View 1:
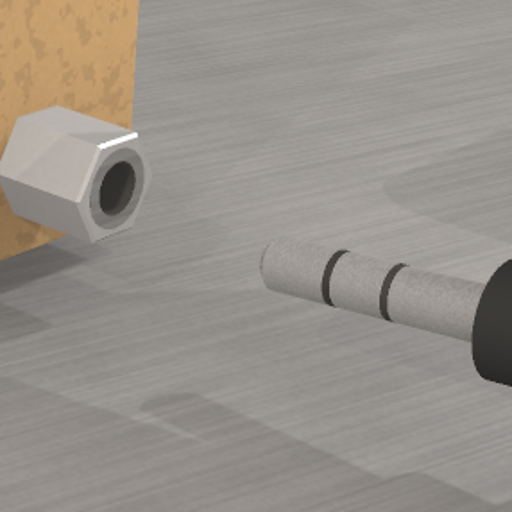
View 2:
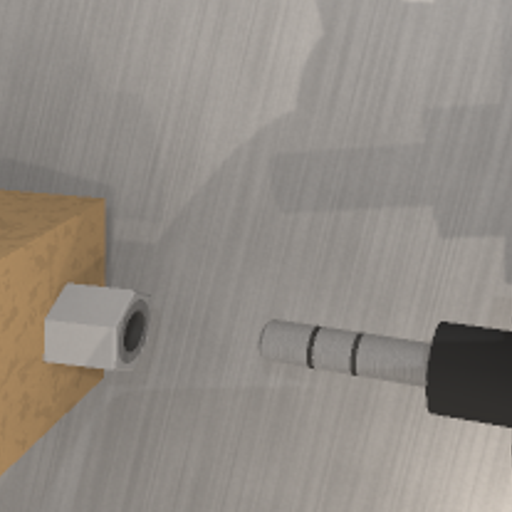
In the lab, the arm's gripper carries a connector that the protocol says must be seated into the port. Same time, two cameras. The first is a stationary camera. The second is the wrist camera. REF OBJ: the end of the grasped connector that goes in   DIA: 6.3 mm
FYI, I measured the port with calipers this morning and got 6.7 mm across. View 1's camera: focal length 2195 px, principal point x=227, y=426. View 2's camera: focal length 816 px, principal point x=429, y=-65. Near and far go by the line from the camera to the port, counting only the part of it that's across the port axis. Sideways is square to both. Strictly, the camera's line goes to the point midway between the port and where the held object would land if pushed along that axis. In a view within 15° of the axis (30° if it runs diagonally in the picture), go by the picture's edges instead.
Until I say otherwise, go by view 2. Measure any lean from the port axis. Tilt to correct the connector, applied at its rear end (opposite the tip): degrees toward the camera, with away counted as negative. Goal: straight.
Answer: -5°

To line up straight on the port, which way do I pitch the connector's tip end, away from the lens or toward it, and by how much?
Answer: Toward the lens, 5°

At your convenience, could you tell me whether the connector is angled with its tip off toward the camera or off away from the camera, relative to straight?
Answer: Away

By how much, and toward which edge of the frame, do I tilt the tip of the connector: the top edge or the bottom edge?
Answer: 2° toward the bottom edge

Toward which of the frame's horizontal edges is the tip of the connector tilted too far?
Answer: Toward the top edge

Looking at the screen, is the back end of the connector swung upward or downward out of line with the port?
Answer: downward

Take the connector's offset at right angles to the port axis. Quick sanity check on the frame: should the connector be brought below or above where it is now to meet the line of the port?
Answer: Below

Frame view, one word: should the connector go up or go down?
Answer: down

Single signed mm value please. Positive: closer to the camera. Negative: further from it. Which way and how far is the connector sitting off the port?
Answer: -1.8

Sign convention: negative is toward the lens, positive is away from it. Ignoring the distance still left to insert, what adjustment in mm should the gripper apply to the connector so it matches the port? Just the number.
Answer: -1.8

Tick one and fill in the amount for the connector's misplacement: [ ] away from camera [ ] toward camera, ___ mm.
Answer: Away from camera, 1.8 mm
